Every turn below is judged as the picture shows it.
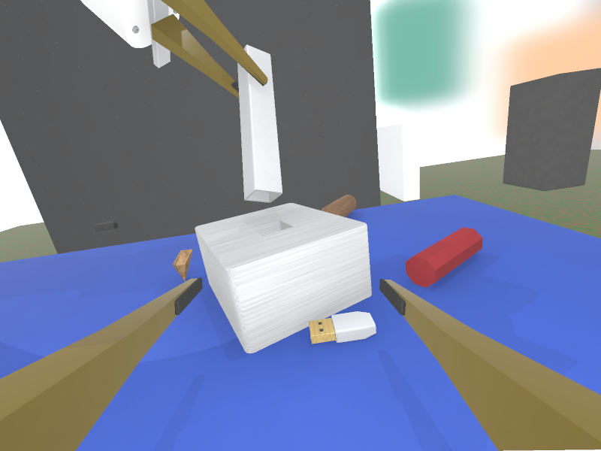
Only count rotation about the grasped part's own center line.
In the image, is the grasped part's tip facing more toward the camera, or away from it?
Toward

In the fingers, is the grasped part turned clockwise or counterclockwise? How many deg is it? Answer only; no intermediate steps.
Clockwise, 8°
